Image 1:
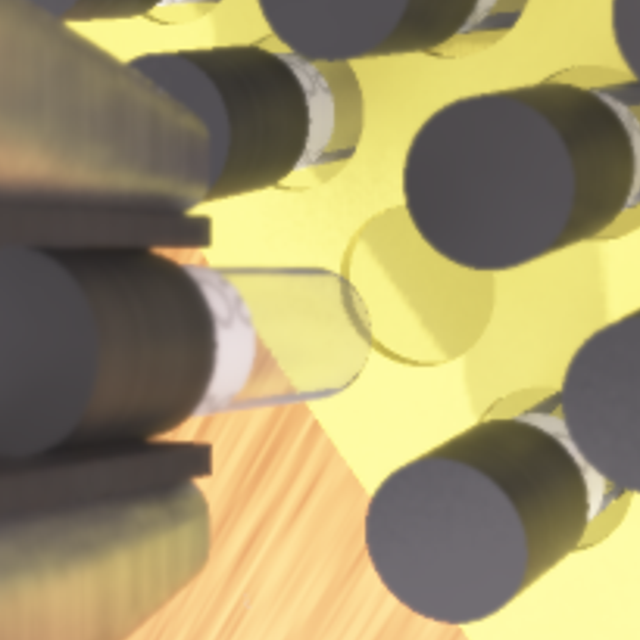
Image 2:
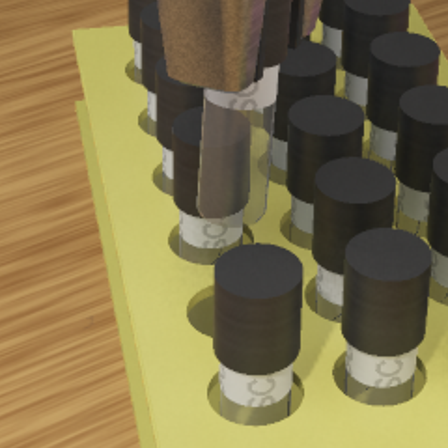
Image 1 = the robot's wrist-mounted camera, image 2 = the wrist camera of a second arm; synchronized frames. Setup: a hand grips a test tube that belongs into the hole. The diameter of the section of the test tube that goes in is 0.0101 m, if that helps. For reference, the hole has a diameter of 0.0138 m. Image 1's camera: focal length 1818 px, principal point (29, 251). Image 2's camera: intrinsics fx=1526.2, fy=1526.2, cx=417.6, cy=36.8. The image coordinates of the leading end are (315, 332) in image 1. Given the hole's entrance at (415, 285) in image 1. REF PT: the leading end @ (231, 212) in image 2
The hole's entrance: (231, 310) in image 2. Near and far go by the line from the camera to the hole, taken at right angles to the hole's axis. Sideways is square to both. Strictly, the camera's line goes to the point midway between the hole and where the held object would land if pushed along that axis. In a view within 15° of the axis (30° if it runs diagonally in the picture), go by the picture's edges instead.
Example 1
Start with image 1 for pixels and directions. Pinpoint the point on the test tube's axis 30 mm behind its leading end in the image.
(93, 346)
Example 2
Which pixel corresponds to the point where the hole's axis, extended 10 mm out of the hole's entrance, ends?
(364, 304)
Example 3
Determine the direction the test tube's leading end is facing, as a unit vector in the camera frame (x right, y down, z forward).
[0.58, 0.01, 0.81]
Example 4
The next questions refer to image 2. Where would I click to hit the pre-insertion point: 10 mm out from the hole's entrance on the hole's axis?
(232, 257)
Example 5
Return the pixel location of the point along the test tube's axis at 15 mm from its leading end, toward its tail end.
(238, 119)
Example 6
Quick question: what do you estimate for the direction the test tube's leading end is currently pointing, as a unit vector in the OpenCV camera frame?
[-0.11, 0.93, 0.36]
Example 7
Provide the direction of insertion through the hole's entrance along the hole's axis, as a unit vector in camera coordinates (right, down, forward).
[-0.07, 0.87, 0.48]
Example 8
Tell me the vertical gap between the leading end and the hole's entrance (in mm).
18.8 mm
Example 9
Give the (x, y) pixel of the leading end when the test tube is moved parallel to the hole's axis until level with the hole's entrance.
(229, 313)
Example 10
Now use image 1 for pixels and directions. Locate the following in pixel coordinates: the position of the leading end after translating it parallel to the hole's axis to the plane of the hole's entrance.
(415, 294)
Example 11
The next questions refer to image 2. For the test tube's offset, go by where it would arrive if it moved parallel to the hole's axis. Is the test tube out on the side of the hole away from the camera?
No
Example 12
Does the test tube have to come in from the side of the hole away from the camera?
No
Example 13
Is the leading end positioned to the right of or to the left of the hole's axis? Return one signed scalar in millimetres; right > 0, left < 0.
-0.3
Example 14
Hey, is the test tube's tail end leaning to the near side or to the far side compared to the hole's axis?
far side
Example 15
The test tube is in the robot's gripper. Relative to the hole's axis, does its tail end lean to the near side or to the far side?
far side
